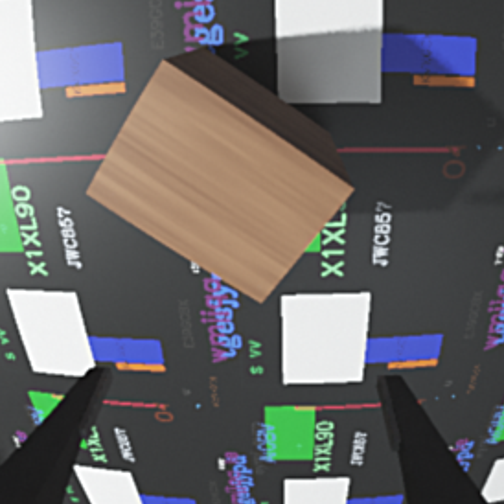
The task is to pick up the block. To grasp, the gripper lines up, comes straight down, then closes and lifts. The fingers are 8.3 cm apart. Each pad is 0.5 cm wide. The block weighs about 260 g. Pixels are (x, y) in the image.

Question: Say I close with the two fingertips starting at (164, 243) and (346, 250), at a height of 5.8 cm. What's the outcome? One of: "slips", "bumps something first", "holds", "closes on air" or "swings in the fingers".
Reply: slips
